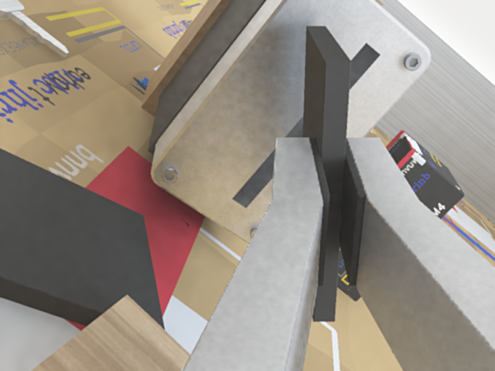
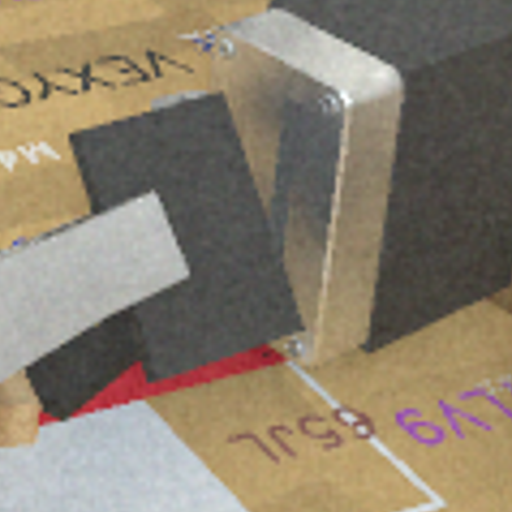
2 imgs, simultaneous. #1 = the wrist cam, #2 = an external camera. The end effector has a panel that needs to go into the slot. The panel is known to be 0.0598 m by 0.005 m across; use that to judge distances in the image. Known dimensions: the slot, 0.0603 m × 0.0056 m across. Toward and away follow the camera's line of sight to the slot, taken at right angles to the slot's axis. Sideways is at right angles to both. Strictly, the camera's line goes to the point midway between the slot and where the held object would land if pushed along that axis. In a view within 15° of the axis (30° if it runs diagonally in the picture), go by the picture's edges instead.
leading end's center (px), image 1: [311, 135]
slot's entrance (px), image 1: [302, 130]
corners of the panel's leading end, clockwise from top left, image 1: [306, 25], [325, 25], [316, 231], [299, 231]
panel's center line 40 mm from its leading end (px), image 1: [327, 192]
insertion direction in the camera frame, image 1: [-0.06, -0.44, 0.90]
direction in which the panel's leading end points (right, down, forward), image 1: [0.01, -0.39, 0.92]
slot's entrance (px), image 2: [280, 207]
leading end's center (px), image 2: [258, 209]
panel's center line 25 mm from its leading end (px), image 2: [180, 234]
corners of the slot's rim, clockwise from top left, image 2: [285, 95], [302, 105], [275, 316], [258, 305]
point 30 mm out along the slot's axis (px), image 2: [195, 242]
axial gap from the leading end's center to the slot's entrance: 0.8 cm
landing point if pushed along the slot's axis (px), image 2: [280, 200]
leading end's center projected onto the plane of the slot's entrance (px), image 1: [307, 125]

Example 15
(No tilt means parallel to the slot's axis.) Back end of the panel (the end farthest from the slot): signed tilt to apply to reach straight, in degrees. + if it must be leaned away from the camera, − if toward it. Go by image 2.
-3.7°

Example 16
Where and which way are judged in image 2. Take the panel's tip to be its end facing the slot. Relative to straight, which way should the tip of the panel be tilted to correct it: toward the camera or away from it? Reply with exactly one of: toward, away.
away

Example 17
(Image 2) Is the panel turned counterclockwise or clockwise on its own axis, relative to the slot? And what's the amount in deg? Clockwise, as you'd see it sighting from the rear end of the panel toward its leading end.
counterclockwise, 38.5 degrees

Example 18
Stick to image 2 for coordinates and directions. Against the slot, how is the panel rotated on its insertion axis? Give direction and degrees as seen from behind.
Anticlockwise 38.5°

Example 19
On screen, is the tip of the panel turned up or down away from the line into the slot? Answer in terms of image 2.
down

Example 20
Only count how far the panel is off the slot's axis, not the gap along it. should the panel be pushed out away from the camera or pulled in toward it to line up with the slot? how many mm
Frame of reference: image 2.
pushed out away from the camera, 1 mm

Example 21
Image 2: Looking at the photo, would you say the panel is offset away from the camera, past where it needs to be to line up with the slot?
No

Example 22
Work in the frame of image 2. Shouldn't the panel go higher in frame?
No

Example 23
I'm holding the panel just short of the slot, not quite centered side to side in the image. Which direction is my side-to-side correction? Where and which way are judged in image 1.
Leftward.

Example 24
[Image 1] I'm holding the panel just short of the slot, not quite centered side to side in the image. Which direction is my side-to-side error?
Rightward.
